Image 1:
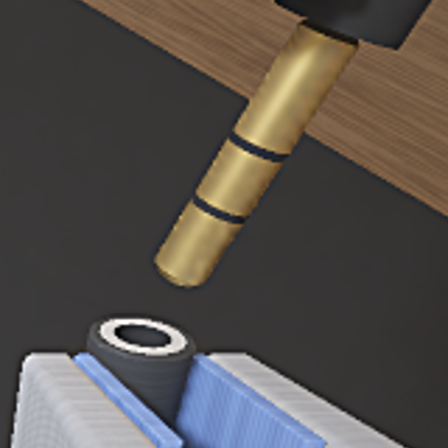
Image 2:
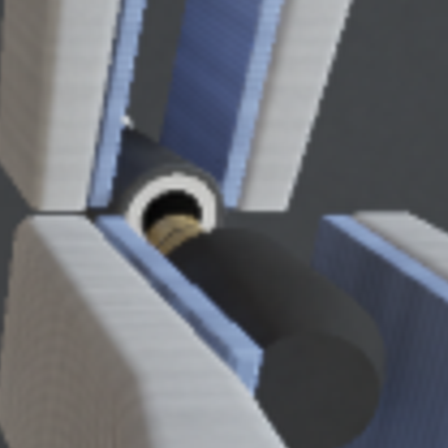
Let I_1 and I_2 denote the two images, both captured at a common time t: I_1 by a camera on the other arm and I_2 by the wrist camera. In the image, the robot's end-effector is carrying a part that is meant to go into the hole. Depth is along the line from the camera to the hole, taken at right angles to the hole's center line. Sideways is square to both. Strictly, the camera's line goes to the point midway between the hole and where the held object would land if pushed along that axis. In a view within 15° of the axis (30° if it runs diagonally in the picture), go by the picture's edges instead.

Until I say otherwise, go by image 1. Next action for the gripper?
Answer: Swing the part's back end 17° to the left, pivoting on its leading end. Shift the part 2 mm to the left and 2 mm toward the viewer. Then push it straight in.
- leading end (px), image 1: (175, 276)
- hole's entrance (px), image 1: (142, 335)
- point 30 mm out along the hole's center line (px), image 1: (202, 84)
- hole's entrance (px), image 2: (171, 218)
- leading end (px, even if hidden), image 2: (175, 243)
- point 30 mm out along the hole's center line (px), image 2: (301, 311)
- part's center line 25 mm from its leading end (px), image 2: (216, 288)
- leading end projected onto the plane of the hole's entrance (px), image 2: (147, 222)
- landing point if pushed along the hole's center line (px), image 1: (161, 333)
